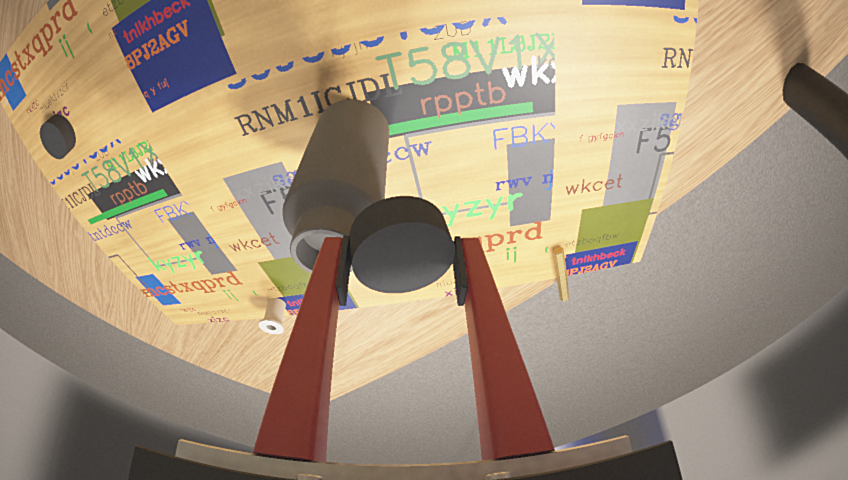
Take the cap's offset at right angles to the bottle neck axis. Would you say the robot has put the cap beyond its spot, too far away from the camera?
No

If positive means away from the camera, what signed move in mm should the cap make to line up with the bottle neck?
+18.2 mm

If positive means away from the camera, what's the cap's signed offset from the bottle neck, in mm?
-18.2 mm

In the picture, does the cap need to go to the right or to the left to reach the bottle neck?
It needs to go to the left.

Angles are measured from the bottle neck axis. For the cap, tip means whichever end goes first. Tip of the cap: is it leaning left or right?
Left.
